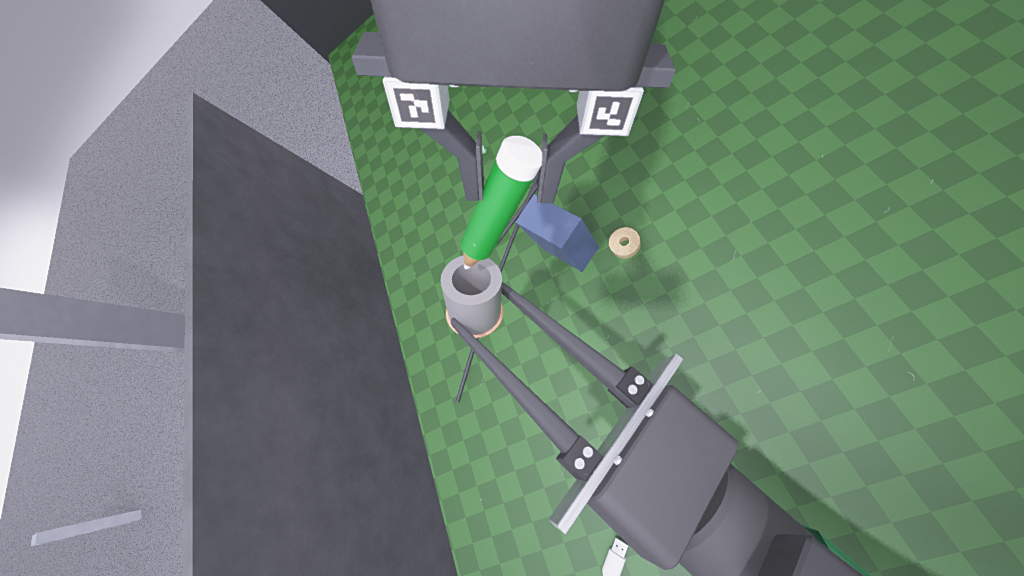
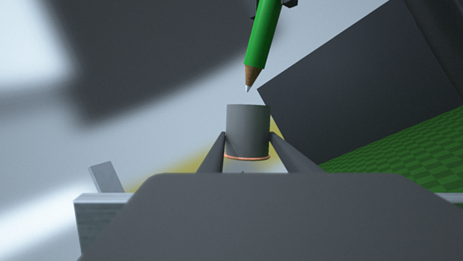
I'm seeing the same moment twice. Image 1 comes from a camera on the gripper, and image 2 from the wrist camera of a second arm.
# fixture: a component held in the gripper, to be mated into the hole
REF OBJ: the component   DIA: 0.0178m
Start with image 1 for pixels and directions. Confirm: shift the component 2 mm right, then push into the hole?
No. Tilt the component's rear end 19° left and 4° farther from the camera, pivoting on its leading end. Then make that move, and guide it straight in.
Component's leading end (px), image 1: [466, 267]
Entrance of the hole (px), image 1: [471, 278]
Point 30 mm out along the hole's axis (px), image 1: [468, 247]
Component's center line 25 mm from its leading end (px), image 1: [478, 242]
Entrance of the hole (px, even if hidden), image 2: [248, 105]
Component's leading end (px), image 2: [246, 91]
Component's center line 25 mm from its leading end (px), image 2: [254, 62]
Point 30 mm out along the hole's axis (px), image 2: [250, 69]
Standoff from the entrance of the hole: 12 mm
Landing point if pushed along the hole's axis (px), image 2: [246, 105]
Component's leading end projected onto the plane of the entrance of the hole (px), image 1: [467, 278]
